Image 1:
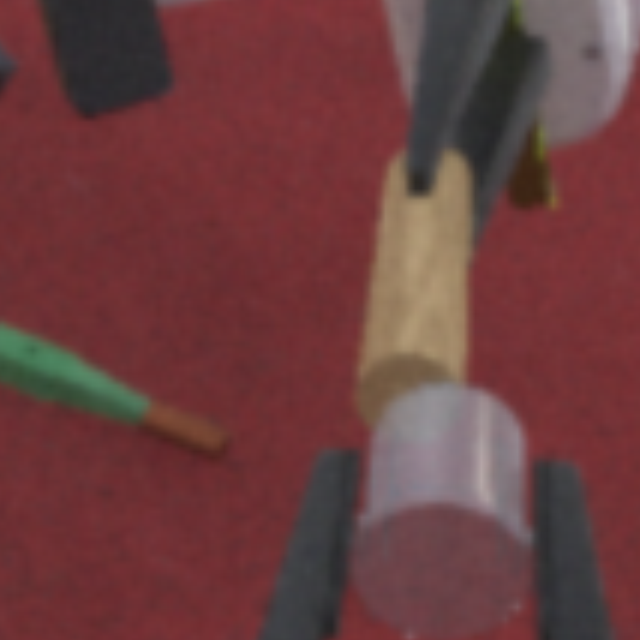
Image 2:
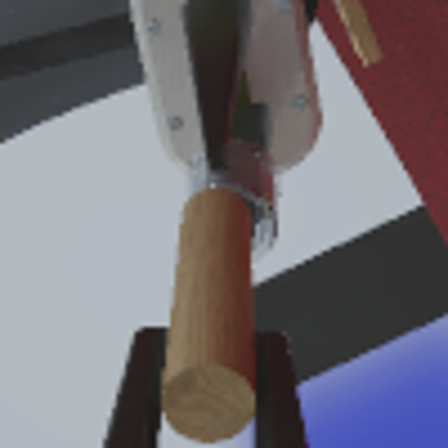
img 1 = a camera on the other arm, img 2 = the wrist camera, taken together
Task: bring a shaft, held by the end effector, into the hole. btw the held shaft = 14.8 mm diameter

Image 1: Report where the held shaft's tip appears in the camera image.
(409, 399)
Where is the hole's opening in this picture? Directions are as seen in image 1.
(448, 445)
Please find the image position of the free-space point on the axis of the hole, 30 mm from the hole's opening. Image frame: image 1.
(453, 332)
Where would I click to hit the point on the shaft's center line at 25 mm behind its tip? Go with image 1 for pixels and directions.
(417, 309)
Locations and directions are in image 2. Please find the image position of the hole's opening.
(232, 228)
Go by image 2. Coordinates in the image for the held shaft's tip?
(215, 219)
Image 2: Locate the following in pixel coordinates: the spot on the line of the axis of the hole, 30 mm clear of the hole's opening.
(232, 291)
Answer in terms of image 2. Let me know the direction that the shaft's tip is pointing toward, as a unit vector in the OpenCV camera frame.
[0.08, -0.44, 0.89]
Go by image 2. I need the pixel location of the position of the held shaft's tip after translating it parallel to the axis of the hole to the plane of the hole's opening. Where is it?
(216, 207)
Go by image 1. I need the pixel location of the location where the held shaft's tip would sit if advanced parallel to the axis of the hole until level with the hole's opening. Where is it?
(407, 426)
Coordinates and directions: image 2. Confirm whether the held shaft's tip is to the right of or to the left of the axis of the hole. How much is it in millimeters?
Left, 3.8 mm
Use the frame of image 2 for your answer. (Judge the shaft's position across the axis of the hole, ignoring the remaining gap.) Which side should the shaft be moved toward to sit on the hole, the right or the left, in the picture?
right
